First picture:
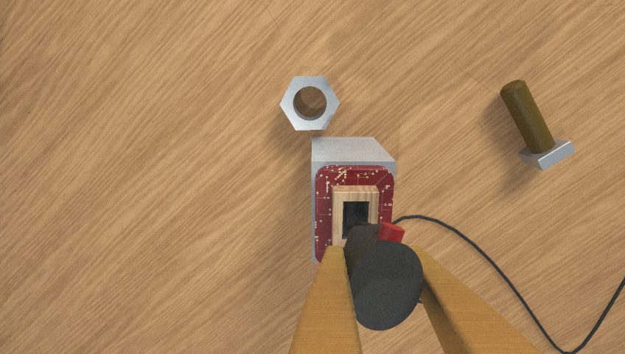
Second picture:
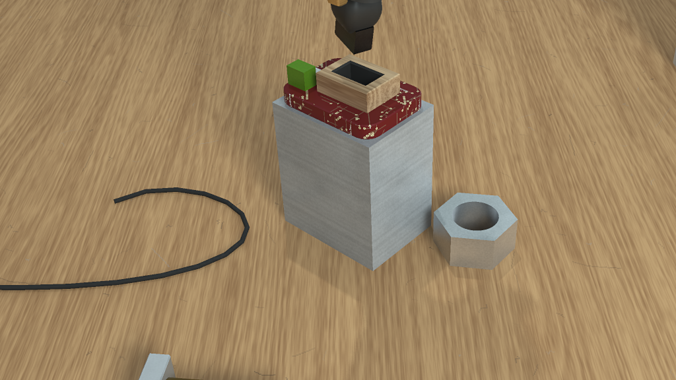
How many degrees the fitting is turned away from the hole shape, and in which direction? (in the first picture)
17.6° clockwise

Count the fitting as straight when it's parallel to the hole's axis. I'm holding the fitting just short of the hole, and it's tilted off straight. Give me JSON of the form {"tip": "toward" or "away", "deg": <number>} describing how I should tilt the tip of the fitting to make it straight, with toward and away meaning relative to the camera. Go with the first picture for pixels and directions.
{"tip": "toward", "deg": 9.5}

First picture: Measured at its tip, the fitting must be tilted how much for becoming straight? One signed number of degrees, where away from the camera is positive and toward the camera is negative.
-9.5°

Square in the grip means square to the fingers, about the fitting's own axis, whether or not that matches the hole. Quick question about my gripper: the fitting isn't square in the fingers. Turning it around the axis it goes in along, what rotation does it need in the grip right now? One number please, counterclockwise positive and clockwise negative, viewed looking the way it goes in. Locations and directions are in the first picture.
17.4°

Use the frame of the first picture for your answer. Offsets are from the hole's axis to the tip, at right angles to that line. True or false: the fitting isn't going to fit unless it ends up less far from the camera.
True

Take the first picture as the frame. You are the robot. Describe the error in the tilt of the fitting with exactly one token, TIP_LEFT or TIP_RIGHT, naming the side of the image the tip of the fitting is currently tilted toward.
TIP_LEFT
